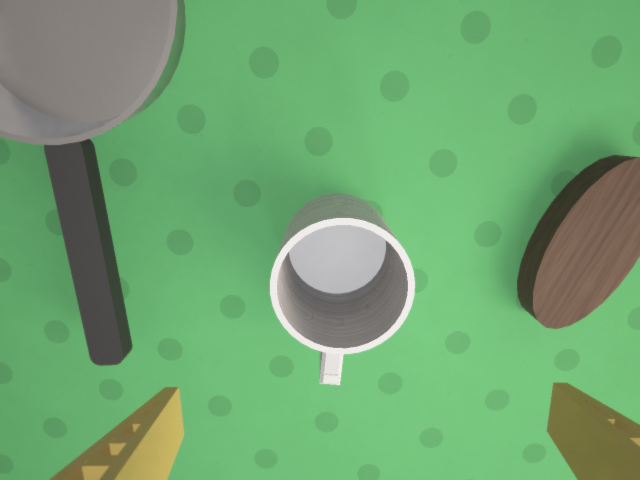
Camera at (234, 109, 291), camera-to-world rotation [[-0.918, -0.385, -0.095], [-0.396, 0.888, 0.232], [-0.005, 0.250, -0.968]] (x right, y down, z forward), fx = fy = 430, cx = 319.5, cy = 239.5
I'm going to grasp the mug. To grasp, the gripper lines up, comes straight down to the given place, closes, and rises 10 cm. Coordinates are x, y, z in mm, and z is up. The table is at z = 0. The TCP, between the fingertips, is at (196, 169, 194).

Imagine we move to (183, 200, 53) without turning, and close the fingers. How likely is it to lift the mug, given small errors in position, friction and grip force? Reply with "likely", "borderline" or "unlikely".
likely
